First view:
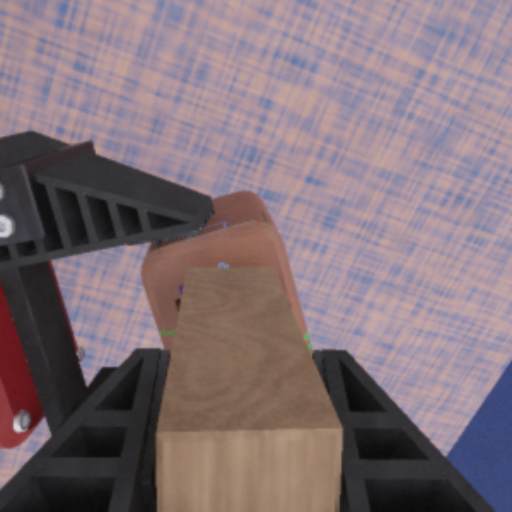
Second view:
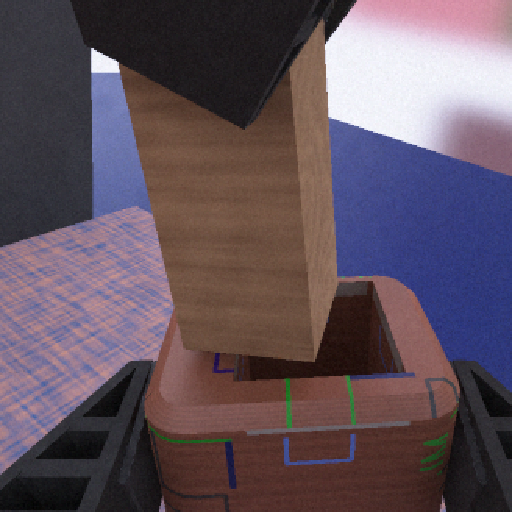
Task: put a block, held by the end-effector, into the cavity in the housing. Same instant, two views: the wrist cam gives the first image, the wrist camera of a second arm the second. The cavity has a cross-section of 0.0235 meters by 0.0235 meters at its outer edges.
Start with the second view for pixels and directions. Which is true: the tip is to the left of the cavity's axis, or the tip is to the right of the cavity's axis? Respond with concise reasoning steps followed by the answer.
Tip at [267, 317], cavity at [313, 323]
Gap along the axis ≈ 1.6 mm
Pushed straight in, it lands at [268, 326]
Its miss has a component of 45.2 px to the left
Scale that way ≈ 6.37 px/mm
Offset = 45.2 / 6.37 = 7.1 mm
Answer: Left

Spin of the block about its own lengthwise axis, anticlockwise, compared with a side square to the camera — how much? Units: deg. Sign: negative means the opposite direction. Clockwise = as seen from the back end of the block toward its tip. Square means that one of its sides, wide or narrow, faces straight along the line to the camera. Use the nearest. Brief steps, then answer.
Across its tip, its midline runs from [215, 313] to [323, 322]
Square to the camera, that would run from [210, 326] to [323, 309]
So it's rolled about 21° clockwise
Answer: -21

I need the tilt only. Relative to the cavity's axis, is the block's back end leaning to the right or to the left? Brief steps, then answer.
Tip at [267, 317]
20 mm back along its center line: [251, 198]
If it were straight, that would be at [261, 198]
The difference has a component of 9.3 px to the left
At about 7.3 px/mm, that's 9.3 / 7.3 = 1.3 mm
Its back end leans asin(1.3 / 20) = 4° that way, so its tip points to the right
Answer: Left

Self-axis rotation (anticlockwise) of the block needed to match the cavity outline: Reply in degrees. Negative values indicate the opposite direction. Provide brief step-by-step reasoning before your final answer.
Across its tip, its midline runs from [215, 313] to [323, 322]
Matched to the cavity, that would run from [211, 323] to [324, 312]
So it's rolled about 16° clockwise
Answer: 16

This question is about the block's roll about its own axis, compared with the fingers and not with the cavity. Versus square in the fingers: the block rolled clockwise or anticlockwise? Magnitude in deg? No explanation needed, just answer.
0 deg
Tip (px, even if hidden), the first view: [230, 307]
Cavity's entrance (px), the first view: [238, 331]
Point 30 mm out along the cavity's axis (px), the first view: [248, 411]
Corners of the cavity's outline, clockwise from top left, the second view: [242, 286], [372, 280], [406, 372], [232, 381]
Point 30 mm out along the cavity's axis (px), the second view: [312, 136]
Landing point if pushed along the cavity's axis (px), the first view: [229, 304]
